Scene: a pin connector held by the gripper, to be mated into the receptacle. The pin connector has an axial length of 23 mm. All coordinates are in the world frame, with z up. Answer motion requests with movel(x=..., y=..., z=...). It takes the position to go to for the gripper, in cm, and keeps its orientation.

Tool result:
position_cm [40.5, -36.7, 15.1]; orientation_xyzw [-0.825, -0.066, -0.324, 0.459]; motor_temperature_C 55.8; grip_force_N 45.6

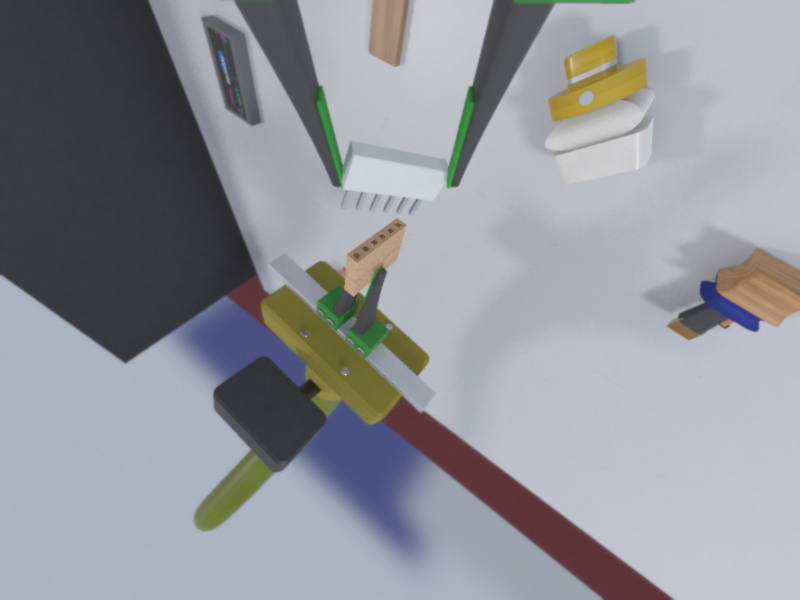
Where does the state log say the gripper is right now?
[40.5, -36.7, 15.1]
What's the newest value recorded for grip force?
45.6 N
